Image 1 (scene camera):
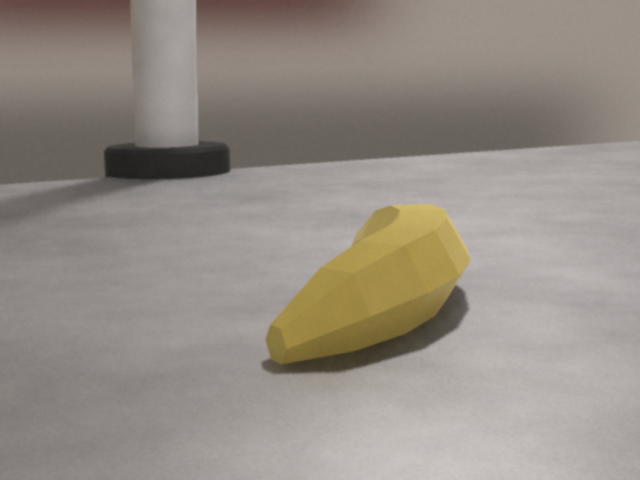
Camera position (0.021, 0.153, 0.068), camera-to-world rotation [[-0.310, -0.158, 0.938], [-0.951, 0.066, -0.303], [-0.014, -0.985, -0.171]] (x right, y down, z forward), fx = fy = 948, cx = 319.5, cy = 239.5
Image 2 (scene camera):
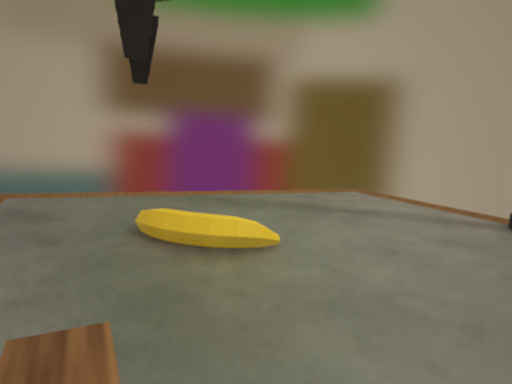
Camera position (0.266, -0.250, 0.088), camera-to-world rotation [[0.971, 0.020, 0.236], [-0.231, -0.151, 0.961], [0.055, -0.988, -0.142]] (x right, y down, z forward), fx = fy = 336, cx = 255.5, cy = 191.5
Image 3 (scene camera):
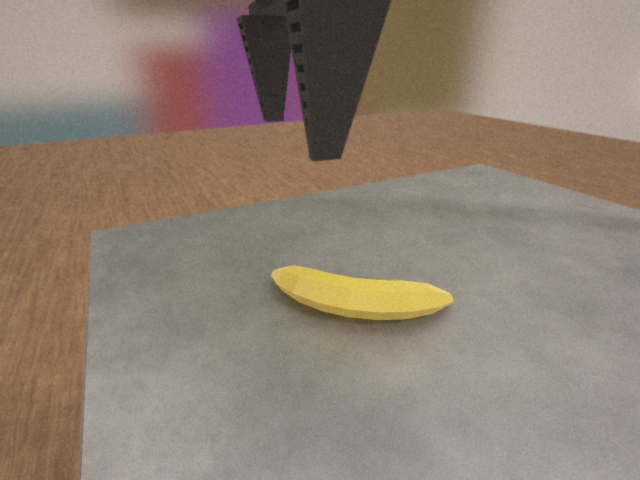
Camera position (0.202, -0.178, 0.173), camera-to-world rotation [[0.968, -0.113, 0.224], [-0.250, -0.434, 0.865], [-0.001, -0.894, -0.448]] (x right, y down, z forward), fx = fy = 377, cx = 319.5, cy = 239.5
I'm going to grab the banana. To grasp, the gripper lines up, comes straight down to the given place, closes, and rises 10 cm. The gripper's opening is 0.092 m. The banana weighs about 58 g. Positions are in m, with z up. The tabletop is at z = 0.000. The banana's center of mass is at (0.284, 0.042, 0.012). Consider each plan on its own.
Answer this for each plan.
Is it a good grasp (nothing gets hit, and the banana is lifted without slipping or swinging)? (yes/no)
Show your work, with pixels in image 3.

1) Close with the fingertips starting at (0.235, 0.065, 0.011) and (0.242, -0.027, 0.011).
Open fingertips: (283, 286) and (321, 373)
Their height above the table: 0.011 m
Way in: a finger hits the banana at (289, 273).
Answer: no

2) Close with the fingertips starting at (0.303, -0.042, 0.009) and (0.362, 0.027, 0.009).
Open fingertips: (433, 374) and (457, 291)
Their height above the table: 0.009 m
Way in: clear.
The fingers overlap it by 0.002 m from their tips.
They meet a corner or a slope.
That's too steep for friction to hold.
Answer: no

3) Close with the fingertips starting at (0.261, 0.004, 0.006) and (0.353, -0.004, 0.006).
Open fingertips: (339, 337) and (470, 321)
Their height above the table: 0.006 m
Way in: clear.
Between the pads: nothing. They close 0.005 m to the side of it.
Answer: no

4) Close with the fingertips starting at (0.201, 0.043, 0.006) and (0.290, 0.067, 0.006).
Open fingertips: (240, 316) and (349, 281)
Their height above the table: 0.006 m
Way in: clear.
The fingers overlap it by 0.019 m from their tips.
Width at the pads: 0.036 m
Once gripped, the pads press on it about 10° from head-on.
Weight: about 58 g
Center of mass: (353, 293), 0.035 m horizontally from the middle of where it's gripped
The pads can hold that.
Answer: yes

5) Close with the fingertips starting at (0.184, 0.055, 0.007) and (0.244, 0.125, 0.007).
Open fingertips: (215, 308) and (281, 253)
Their height above the table: 0.007 m
Way in: clear.
Between the pads: nothing. They close 0.004 m to the side of it.
Answer: no

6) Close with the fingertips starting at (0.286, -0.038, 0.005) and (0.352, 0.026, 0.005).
Open fingertips: (401, 380) and (445, 299)
Their height above the table: 0.005 m
Way in: a finger hits the banana at (440, 288).
Answer: no

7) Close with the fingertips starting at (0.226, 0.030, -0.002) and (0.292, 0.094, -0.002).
Open fingertips: (278, 330) and (342, 272)
Their height above the table: -0.002 m
Way in: a finger hits the table at (272, 326).
Answer: no
